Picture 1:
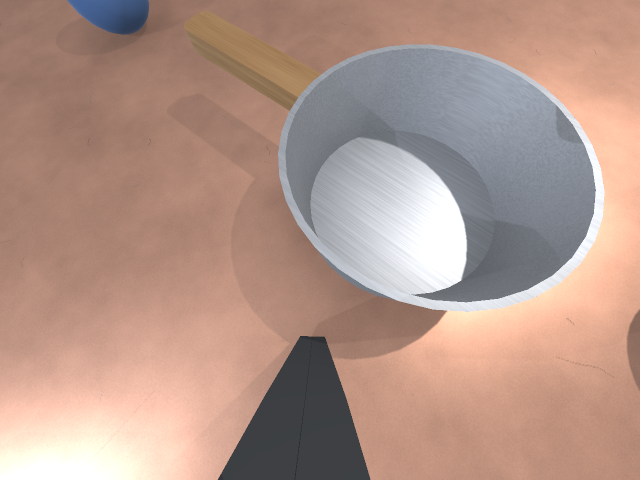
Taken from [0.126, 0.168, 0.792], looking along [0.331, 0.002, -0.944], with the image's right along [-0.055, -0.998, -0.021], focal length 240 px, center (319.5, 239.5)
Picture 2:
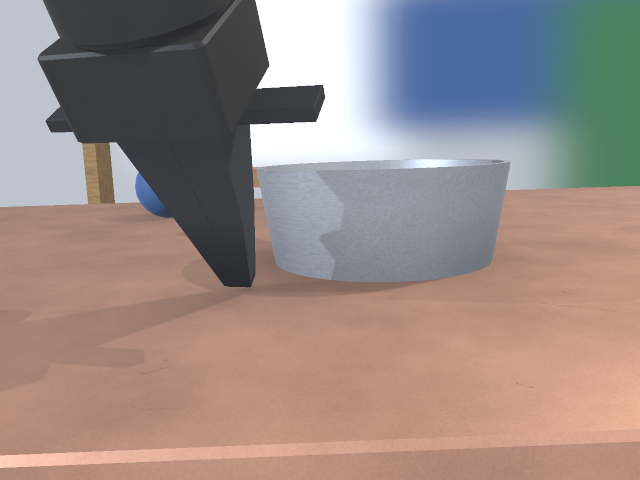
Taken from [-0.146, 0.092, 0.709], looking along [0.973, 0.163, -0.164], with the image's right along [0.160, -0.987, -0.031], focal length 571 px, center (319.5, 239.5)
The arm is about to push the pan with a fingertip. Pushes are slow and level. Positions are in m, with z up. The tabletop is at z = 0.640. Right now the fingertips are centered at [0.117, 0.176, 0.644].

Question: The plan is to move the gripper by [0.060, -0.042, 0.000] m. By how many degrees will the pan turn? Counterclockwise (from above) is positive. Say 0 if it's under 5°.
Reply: 0

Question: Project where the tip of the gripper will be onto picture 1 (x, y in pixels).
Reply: [373, 237]

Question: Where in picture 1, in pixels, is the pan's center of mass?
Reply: [400, 184]

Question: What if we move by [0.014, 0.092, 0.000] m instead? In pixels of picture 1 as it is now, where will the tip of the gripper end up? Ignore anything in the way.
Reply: [156, 324]
